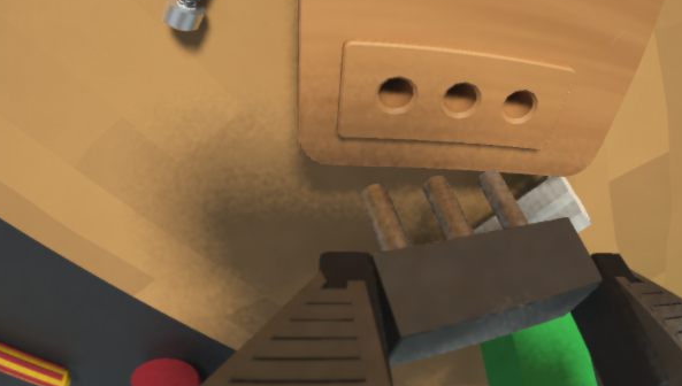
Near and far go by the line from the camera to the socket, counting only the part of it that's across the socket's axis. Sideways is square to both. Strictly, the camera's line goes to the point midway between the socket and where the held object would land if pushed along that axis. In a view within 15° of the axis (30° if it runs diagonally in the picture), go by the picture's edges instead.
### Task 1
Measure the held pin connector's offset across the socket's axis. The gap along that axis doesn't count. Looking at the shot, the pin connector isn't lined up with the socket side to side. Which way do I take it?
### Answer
Right
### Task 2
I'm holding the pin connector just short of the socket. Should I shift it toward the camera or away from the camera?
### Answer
I should shift it toward the camera.
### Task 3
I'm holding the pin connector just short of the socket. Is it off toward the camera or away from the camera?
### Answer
It's off away from the camera.
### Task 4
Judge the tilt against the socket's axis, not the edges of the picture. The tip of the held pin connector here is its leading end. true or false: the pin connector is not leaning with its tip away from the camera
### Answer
true
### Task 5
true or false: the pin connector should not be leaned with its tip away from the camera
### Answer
false
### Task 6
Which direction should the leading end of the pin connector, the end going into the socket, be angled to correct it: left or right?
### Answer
right
